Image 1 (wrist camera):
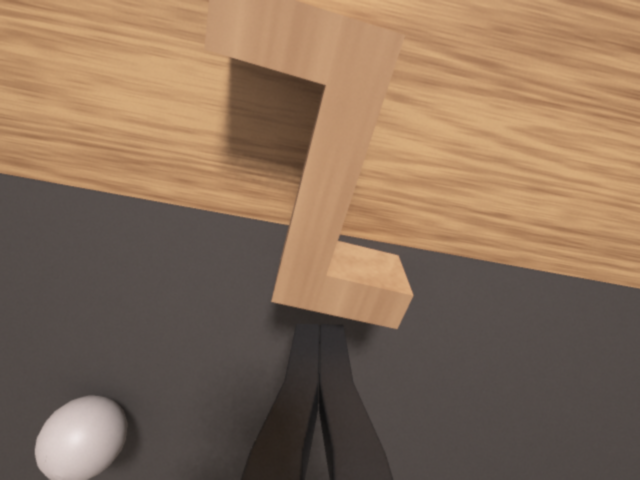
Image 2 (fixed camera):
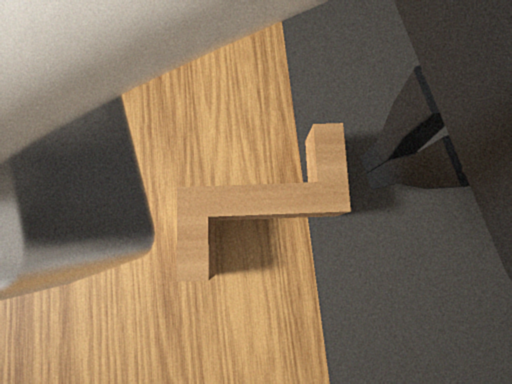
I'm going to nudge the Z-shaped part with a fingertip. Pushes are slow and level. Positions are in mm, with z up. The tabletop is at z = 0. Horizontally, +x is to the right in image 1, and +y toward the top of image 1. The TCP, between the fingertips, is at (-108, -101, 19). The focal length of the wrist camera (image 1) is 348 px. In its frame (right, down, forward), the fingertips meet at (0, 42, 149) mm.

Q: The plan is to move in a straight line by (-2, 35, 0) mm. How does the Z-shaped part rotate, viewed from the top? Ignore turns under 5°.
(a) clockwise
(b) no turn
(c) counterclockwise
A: b

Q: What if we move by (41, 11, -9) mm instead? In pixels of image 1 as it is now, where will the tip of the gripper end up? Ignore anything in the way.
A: (413, 306)

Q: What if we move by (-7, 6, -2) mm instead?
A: (303, 324)

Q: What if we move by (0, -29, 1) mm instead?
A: (319, 389)

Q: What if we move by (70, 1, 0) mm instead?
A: (483, 339)

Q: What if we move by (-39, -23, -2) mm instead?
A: (236, 373)

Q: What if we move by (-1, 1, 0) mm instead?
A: (318, 336)

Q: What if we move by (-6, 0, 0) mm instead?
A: (305, 339)
